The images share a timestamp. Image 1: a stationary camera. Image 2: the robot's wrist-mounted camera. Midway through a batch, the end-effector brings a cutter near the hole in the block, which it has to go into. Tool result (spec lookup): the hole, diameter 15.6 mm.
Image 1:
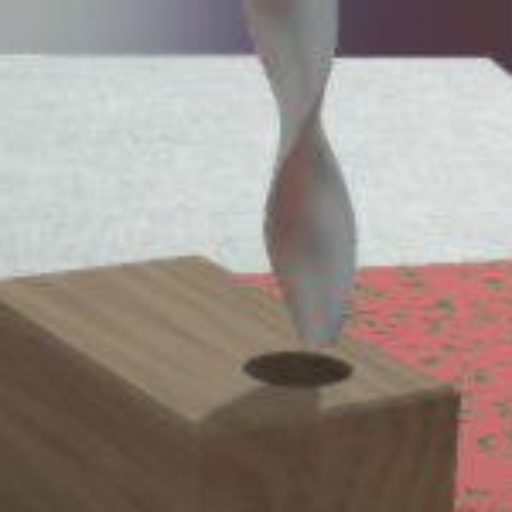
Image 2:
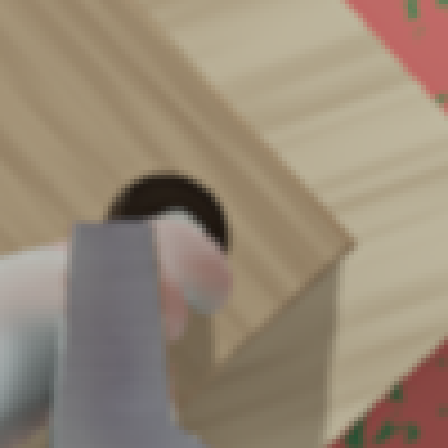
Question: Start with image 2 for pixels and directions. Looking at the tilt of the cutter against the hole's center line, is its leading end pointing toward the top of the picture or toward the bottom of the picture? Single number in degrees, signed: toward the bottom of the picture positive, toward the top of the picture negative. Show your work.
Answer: Leading end at (191, 263)
50 mm back along its center line: (107, 302)
If it were straight, that would be at (175, 301)
The difference has a component of 1.0 px toward the bottom of the picture
At about 10.79 px/mm, that's 1.0 / 10.79 = 0.1 mm
Its back end leans asin(0.1 / 50) = 0° that way
Answer: 0
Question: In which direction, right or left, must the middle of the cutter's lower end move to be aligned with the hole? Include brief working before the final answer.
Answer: Leading end at (191, 263), hole at (166, 237)
Gap along the axis ≈ 6.2 mm
Pushed straight in, it lands at (193, 259)
Its miss has a component of 27.2 px right
Scale that way ≈ 8.28 px/mm
Offset = 27.2 / 8.28 = 3.3 mm
Answer: left
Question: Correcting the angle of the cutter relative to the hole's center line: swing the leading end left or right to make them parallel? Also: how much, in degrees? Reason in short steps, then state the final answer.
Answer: Leading end at (191, 263)
50 mm back along its center line: (107, 302)
If it were straight, that would be at (175, 301)
The difference has a component of 68.3 px left
At about 10.81 px/mm, that's 68.3 / 10.81 = 6.3 mm
Its back end leans asin(6.3 / 50) = 7° that way, so its leading end points right
Answer: 7 deg left
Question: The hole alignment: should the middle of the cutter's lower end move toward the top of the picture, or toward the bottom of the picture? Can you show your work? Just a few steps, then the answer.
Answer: Leading end at (191, 263), hole at (166, 237)
Gap along the axis ≈ 6.2 mm
Pushed straight in, it lands at (193, 259)
Its miss has a component of 22.8 px toward the bottom of the picture
Scale that way ≈ 8.29 px/mm
Offset = 22.8 / 8.29 = 2.8 mm
Answer: up
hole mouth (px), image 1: (298, 369)
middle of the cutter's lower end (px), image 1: (318, 335)
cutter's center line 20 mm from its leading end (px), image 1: (307, 195)
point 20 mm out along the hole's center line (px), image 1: (303, 232)
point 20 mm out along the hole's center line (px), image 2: (158, 247)
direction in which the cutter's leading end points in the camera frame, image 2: [0.14, -0.14, 0.98]
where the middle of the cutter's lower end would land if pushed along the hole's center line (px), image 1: (317, 377)
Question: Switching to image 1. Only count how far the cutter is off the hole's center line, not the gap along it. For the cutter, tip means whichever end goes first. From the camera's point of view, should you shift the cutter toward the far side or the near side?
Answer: The far side
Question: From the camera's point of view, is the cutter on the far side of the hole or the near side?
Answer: The near side
